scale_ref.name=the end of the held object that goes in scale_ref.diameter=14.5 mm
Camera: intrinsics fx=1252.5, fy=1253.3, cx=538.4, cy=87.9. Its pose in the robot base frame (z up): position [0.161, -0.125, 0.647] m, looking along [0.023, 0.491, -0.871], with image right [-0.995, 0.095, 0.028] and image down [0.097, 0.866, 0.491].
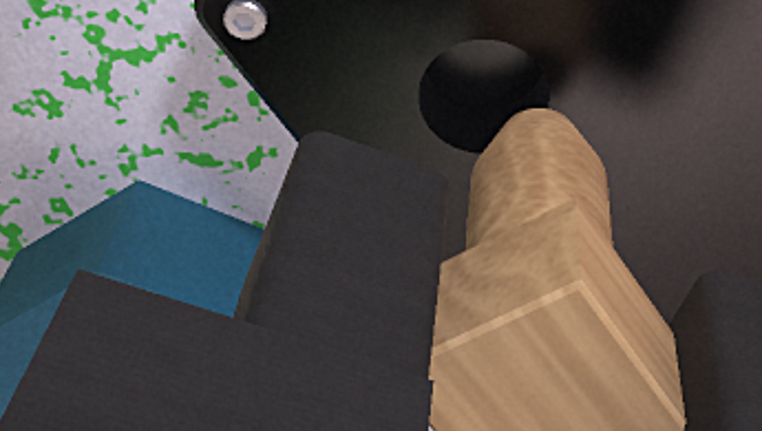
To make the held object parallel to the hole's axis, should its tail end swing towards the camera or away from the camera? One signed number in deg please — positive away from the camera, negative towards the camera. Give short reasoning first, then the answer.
If it were straight, the held object would be seen about 32° from end-on
It's seen about 32° from end-on
Its tail end leans 32 - 32 = 0°
Answer: 0
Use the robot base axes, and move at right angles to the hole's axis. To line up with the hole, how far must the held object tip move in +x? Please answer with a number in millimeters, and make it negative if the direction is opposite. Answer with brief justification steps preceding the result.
Move right ≈ -6.2 mm, along [-1.00, 0.09, 0.00]
Move away from the camera ≈ -1.4 mm, along [0.09, 1.00, 0.00]
x: -6.2 × -1.0 + -1.4 × 0.09 = 6.1 mm
Answer: 6.1
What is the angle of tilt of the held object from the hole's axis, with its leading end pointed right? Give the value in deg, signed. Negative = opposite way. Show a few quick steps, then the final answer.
Leading end at (539, 142)
30 mm back along its center line: (539, 319)
If it were straight, that would be at (548, 317)
The difference has a component of 9.3 px left
At about 11.02 px/mm, that's 9.3 / 11.02 = 0.8 mm
Its tail end leans asin(0.8 / 30) = 2° that way, so its leading end points right
Answer: 2
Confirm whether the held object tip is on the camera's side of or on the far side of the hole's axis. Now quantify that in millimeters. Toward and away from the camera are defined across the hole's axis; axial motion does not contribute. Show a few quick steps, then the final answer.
Leading end at (539, 142), hole at (484, 98)
Gap along the axis ≈ 7.6 mm
Pushed straight in, it lands at (537, 107)
Its miss has a component of 10.6 px away from the camera
Scale that way ≈ 7.44 px/mm
Offset = 10.6 / 7.44 = 1.4 mm
Answer: 1.4 mm to the far side
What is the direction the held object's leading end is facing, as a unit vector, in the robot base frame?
[-0.03, -0.01, -1.00]
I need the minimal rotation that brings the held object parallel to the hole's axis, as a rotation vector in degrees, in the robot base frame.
[0, -2, 0]
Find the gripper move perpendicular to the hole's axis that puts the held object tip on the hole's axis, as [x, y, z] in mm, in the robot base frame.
[6.0, -2.0, 0.0]
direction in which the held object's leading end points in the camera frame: [0.00, -0.50, 0.87]
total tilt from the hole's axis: 2 deg
